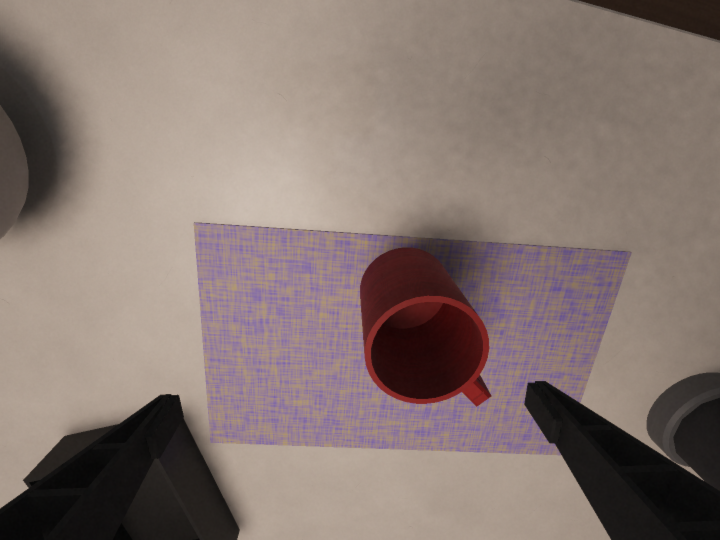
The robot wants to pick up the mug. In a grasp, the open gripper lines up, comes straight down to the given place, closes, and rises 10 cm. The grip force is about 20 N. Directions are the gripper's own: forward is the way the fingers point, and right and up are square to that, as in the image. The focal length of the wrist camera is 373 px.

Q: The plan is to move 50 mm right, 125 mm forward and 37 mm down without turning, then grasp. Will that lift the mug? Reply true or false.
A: true

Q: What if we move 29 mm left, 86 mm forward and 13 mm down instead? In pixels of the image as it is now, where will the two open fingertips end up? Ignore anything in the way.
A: (199, 312) and (391, 306)

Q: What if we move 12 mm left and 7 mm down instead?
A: (145, 426) and (482, 414)

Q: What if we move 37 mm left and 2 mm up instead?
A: (47, 402) and (398, 390)

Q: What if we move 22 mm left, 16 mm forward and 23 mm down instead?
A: (148, 428) and (432, 418)
